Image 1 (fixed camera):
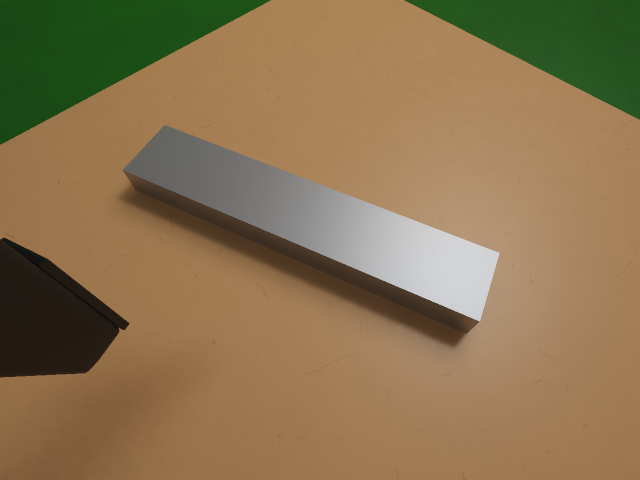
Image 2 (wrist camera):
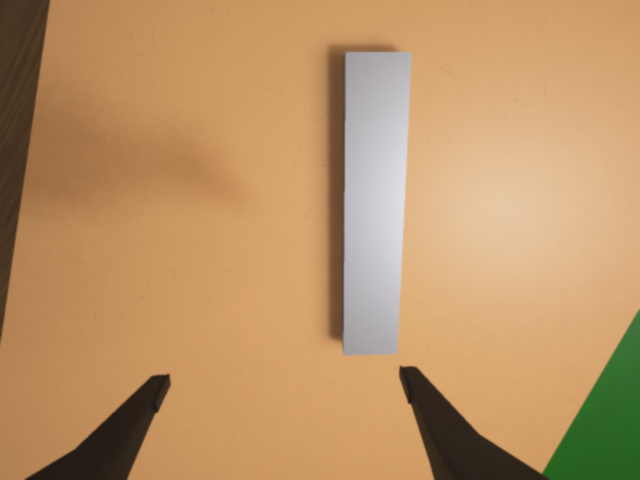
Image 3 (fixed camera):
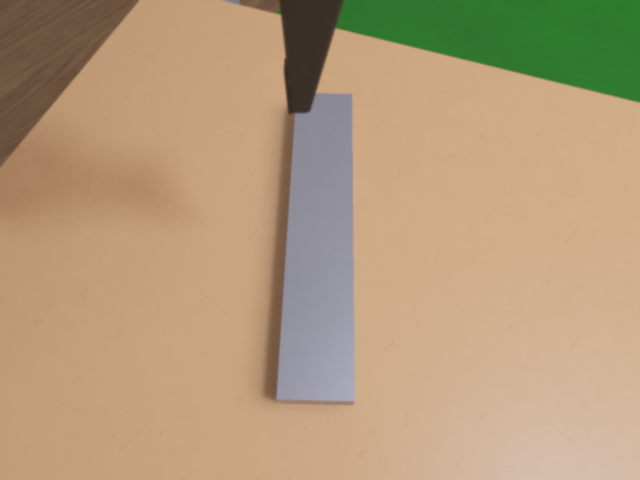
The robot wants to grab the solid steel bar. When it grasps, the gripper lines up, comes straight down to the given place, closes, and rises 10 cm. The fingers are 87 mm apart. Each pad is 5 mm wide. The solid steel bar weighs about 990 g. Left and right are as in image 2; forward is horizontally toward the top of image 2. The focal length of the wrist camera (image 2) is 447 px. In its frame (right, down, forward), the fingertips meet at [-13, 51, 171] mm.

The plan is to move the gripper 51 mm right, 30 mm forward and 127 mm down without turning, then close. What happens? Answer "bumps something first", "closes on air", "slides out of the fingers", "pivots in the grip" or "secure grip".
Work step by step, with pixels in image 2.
Open fingertips: [304, 217] and [440, 214]
Their height above the table: 11 mm
Way in: clear.
The fingers overlap it by 7 mm from their tips.
Width at the pads: 36 mm
Once gripped, the pads press on it head-on.
Weight: about 990 g
Center of mass: [372, 215], 1 mm horizontally from the middle of where it's gripped
The pads can hold that.
Answer: secure grip

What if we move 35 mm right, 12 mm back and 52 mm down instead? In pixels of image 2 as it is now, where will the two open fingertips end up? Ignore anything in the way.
[274, 336] and [447, 330]

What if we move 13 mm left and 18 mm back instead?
[140, 418] and [363, 410]

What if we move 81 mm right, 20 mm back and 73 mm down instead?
[360, 328] and [515, 323]
